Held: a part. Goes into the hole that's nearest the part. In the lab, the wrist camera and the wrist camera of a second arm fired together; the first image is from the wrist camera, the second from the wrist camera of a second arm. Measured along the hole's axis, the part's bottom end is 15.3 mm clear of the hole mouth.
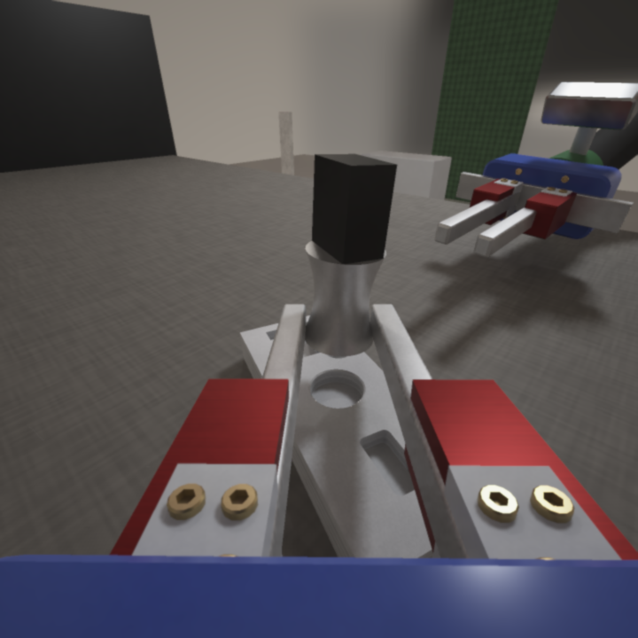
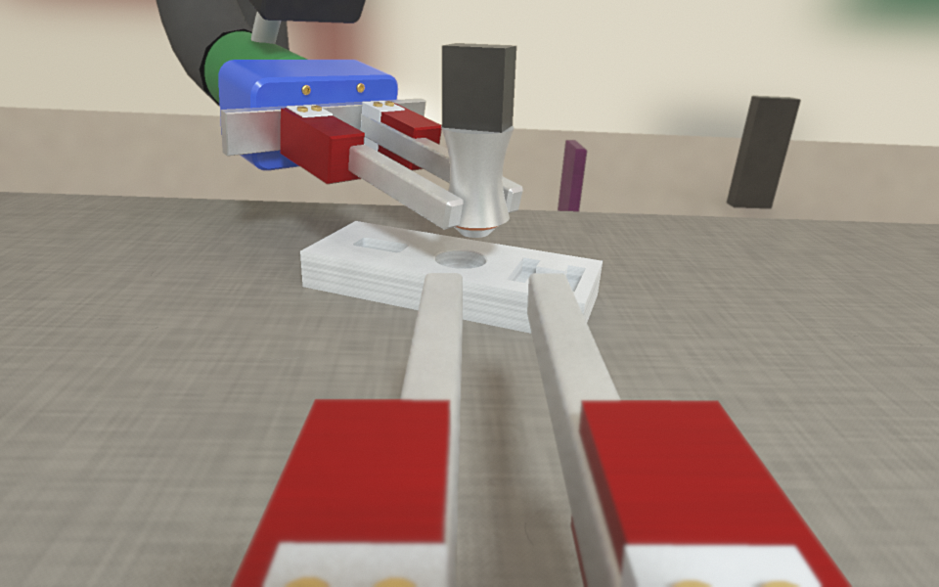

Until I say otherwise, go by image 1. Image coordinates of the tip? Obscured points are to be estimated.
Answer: [337, 349]
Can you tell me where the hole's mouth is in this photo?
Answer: [337, 387]
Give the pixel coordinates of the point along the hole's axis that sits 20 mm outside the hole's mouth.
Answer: [338, 351]
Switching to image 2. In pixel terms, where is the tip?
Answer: [474, 232]
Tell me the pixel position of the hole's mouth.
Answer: [460, 258]
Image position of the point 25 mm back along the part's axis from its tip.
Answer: [476, 178]
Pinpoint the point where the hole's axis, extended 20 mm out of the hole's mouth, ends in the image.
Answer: [462, 218]
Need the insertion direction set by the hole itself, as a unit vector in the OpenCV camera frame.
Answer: [-0.05, 0.91, 0.42]
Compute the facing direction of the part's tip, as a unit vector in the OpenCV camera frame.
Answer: [-0.02, 0.89, 0.45]
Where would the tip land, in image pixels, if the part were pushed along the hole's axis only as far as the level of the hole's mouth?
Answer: [473, 263]
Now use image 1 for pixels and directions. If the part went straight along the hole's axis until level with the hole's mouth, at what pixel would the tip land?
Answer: [336, 375]
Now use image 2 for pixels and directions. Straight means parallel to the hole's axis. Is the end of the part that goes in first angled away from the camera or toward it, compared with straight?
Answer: away
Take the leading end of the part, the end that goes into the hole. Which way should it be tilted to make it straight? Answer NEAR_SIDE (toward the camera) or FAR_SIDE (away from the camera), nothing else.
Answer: NEAR_SIDE
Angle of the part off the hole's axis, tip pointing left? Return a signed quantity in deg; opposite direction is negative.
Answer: -2
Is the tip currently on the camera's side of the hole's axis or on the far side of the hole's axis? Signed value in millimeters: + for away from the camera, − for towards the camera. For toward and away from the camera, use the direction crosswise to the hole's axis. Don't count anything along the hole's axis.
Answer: -5.7
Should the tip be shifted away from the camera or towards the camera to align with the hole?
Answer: Away
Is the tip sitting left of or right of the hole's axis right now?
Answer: Right
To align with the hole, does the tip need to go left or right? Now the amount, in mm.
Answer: 6.0 mm left
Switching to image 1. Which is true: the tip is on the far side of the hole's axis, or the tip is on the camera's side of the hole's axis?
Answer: Far side
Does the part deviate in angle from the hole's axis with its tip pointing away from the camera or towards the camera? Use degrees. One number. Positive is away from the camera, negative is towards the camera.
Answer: 0
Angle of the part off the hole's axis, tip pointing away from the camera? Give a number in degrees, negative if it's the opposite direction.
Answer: 0
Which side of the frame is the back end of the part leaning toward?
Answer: Right
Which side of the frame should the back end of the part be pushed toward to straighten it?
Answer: Left
